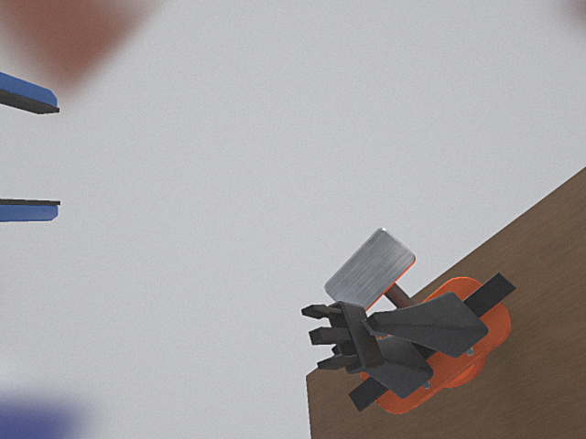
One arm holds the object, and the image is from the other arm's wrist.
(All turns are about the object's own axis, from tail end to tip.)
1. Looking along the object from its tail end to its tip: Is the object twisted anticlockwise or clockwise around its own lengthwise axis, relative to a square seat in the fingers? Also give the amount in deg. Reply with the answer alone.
anticlockwise, 18 deg

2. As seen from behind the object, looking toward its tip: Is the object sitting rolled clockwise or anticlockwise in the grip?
anticlockwise

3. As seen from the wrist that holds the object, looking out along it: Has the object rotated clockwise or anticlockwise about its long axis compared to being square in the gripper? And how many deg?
anticlockwise, 18 deg

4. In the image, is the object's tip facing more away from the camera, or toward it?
toward

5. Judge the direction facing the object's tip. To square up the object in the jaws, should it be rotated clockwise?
no
